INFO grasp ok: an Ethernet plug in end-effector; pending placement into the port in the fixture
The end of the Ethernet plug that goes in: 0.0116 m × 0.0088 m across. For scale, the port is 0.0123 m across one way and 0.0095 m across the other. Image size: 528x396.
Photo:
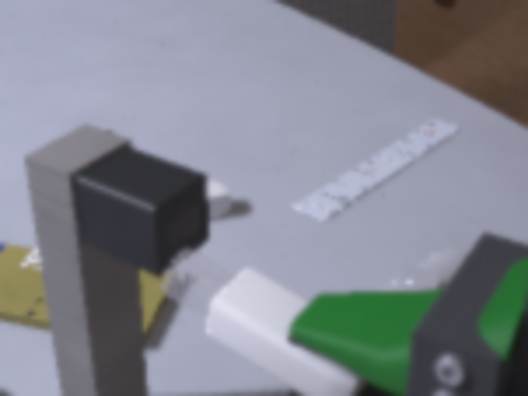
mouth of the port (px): [184, 226]
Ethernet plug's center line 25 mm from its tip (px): [262, 321]
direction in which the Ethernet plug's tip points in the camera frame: [-0.75, -0.46, 0.49]
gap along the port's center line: 5.2 mm
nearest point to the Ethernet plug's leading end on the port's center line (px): [200, 233]
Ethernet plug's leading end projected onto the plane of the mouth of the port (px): [161, 262]
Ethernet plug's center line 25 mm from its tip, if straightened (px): [263, 308]
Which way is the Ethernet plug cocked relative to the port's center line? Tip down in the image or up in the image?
up
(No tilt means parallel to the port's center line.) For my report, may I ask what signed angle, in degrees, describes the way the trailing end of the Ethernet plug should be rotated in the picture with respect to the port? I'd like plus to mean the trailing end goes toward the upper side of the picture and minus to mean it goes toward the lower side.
+6°
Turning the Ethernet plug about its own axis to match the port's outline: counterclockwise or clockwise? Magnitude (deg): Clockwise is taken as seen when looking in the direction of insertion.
Unclear from this view: somewhere between 8° clockwise and 25° counterclockwise. I'd look again from closer, or from another side.
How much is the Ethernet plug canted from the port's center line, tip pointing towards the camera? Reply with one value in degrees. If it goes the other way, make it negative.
7
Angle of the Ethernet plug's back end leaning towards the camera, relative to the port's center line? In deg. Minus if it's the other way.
-7
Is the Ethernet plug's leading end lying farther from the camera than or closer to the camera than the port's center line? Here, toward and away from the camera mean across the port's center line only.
closer
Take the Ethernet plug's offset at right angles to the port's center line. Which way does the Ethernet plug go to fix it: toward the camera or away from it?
Away from the camera, 3.1 mm.
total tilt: 10°
